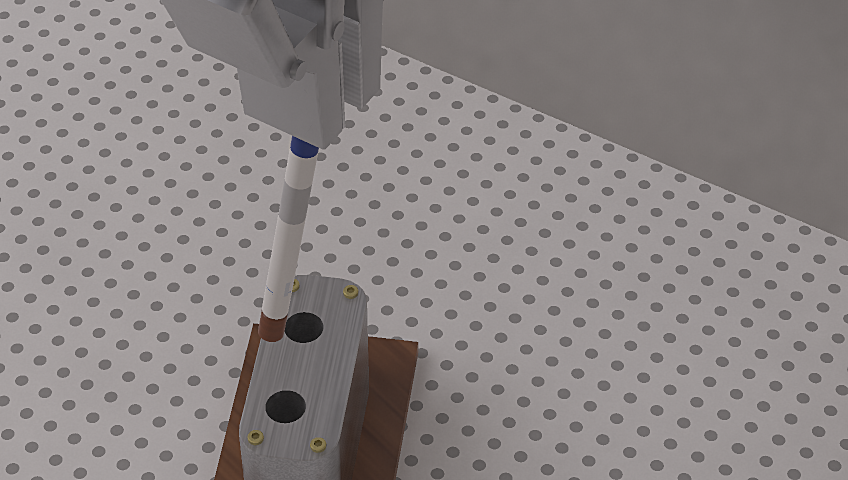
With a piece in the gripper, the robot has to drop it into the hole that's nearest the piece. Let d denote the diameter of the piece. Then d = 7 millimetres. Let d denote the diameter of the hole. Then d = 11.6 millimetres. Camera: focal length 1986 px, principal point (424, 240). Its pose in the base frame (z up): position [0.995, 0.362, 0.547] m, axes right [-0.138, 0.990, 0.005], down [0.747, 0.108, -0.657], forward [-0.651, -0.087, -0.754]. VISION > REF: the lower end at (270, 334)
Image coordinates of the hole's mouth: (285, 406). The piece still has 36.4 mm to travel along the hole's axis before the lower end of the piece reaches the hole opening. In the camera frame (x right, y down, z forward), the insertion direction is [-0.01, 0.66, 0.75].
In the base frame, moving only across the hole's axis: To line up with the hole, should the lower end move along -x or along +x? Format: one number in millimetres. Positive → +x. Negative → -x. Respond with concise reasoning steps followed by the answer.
Move right ≈ 2.5 mm, along [-0.25, 0.97, 0.00]
Move to the far side ≈ 2.4 mm, along [-0.97, -0.25, 0.00]
x: 2.5 × -0.25 + 2.4 × -0.97 = -3.0 mm
Answer: -3.0
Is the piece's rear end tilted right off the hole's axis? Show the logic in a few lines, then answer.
Lower end at (270, 334)
50 mm back along its center line: (294, 202)
If it were straight, that would be at (259, 211)
The difference has a component of 35.2 px right
At about 3.98 px/mm, that's 35.2 / 3.98 = 8.8 mm
Its rear end leans asin(8.8 / 50) = 10° that way, so its lower end points left
Answer: yes
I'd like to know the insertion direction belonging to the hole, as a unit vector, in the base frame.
[0.00, 0.00, -1.00]
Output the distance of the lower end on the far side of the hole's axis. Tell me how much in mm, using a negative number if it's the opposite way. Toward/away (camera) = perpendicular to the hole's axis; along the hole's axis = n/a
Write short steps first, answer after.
Lower end at (270, 334), hole at (285, 406)
Gap along the axis ≈ 36.4 mm
Pushed straight in, it lands at (277, 414)
Its miss has a component of 6.8 px to the near side
Scale that way ≈ 2.84 px/mm
Offset = 6.8 / 2.84 = 2.4 mm
Answer: -2.4
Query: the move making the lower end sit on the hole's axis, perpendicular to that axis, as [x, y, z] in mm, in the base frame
[-3.0, 1.9, 0.0]
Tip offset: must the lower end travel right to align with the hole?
yes
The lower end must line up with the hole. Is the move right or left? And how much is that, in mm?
2.5 mm right
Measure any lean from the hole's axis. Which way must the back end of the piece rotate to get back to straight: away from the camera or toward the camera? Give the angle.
Toward the camera, 3°
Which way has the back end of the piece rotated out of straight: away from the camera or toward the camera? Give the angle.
Away from the camera, 3°
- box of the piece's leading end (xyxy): [261, 328, 279, 341]
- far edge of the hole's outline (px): (284, 390)
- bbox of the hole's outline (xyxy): [265, 390, 305, 423]
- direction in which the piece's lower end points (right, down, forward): [-0.17, 0.70, 0.69]
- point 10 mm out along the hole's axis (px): (283, 385)
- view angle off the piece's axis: 43 deg
